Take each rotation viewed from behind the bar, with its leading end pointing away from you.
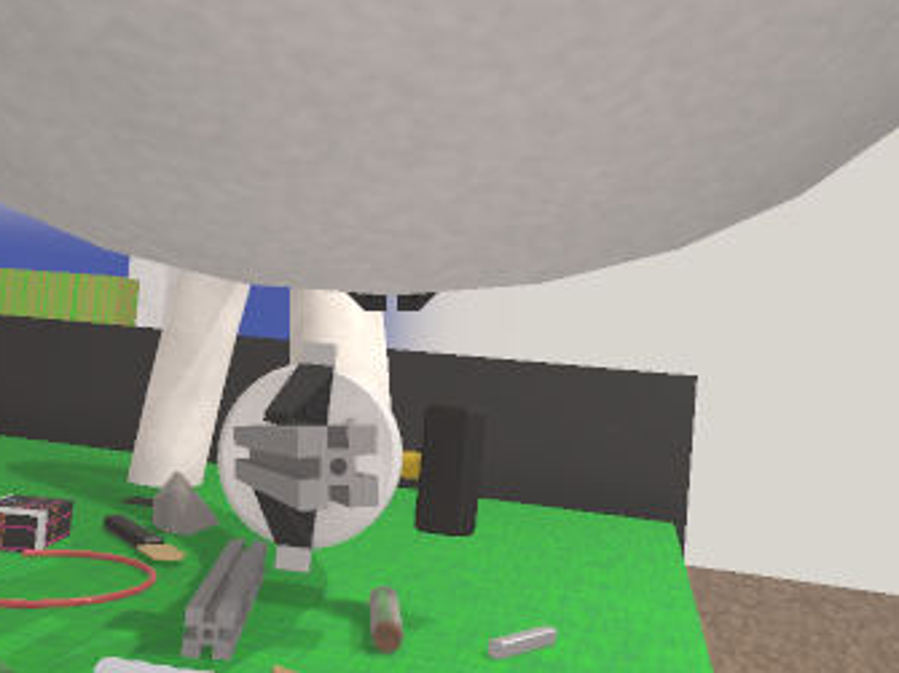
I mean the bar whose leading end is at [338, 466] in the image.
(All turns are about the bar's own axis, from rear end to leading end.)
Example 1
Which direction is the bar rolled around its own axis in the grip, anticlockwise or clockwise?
Clockwise

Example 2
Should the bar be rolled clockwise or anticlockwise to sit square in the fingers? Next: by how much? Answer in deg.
Anticlockwise, 8.7 degrees
